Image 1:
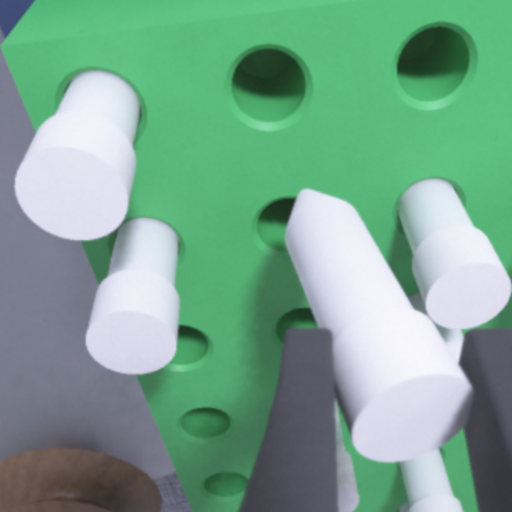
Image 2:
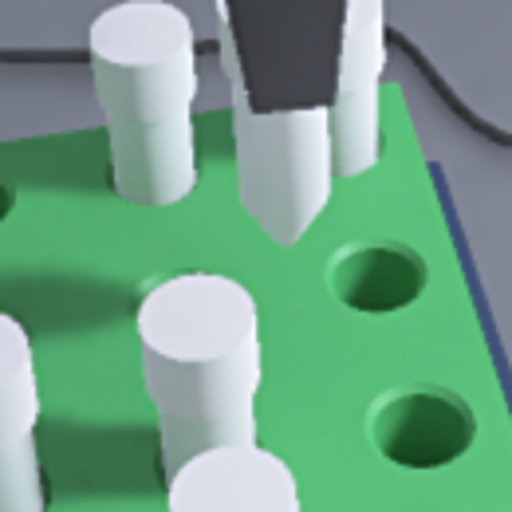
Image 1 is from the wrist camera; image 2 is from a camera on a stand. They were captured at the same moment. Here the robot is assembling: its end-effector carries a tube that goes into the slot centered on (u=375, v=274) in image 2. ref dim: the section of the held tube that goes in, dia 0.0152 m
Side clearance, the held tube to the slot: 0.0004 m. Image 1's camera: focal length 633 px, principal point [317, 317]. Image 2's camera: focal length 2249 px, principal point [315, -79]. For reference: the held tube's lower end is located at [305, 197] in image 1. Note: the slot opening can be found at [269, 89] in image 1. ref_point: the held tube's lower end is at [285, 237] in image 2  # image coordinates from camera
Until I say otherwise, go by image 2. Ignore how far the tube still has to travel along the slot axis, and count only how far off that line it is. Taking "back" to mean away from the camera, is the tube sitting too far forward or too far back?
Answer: too far forward

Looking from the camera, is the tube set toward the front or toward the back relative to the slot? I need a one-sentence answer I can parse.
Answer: It is set toward the front.

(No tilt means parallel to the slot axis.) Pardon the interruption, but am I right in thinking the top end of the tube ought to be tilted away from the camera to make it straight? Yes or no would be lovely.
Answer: Yes

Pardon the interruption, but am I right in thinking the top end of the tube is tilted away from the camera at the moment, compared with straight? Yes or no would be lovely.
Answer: No

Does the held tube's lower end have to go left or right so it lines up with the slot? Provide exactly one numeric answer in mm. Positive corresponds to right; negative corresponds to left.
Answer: 16

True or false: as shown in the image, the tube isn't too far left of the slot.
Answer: False

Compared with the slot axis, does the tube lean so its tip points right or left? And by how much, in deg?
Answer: Left, 1°
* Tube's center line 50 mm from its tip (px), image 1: [386, 361]
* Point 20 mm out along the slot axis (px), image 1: [274, 131]
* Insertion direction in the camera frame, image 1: [-0.11, -0.66, 0.74]
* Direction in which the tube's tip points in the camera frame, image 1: [-0.26, -0.64, 0.72]
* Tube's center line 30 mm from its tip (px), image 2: [281, 127]
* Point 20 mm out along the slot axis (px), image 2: [373, 194]
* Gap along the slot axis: 17 mm
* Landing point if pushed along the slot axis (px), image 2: [289, 307]
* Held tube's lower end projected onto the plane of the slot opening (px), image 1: [298, 157]
